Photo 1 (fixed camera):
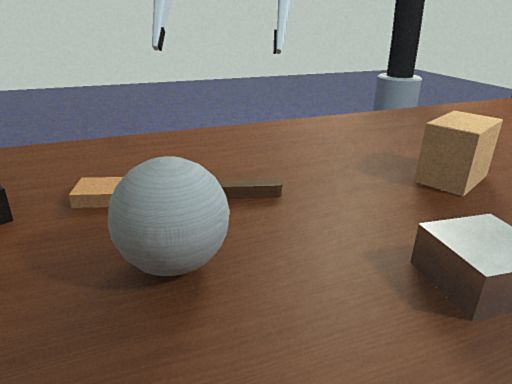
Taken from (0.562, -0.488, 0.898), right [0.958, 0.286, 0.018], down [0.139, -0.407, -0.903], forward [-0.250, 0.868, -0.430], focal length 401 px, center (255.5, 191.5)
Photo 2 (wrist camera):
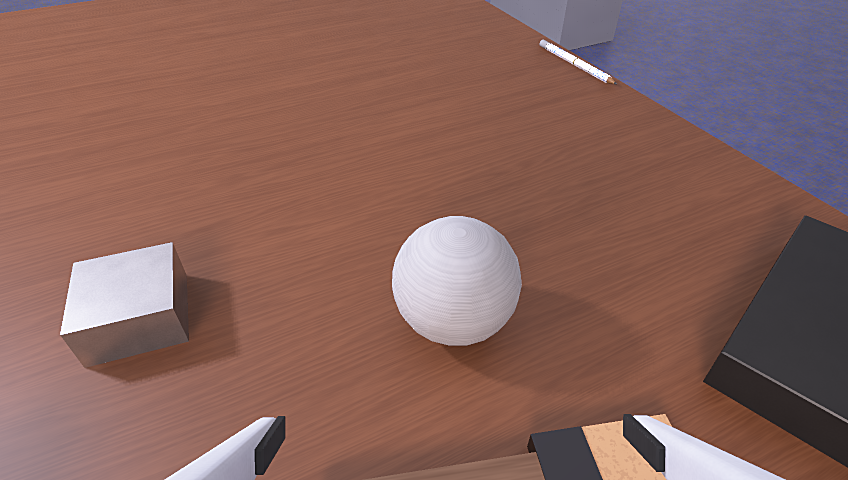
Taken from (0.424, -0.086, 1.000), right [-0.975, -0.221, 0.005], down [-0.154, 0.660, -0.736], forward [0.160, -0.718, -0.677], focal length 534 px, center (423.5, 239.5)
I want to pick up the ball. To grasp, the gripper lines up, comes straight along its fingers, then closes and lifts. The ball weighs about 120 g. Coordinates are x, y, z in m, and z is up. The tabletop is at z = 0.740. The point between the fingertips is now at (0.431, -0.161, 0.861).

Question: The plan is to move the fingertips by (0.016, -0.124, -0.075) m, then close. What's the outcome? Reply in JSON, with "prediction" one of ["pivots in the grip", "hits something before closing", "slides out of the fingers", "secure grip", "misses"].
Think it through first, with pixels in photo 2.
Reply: Open fingertips: (374, 282) and (547, 282)
Their height above the table: 0.045 m
Way in: clear.
The fingers overlap it by 0.023 m from their tips.
Width at the pads: 0.066 m
Once gripped, the pads press on it about 20° from head-on.
Weight: about 120 g
Center of mass: (456, 280)
The pads can hold that.
Answer: {"prediction": "secure grip"}

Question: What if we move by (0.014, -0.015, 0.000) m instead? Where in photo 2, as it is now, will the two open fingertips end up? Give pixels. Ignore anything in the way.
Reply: (264, 372) and (574, 370)

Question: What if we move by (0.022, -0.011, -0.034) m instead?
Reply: (255, 434) and (528, 433)

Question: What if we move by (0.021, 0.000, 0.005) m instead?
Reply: (211, 401) and (548, 399)

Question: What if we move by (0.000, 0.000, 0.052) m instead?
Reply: (244, 303) and (685, 301)

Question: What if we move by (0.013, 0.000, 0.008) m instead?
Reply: (235, 401) and (580, 399)

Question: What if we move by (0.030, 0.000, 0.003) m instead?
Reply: (187, 400) and (517, 398)
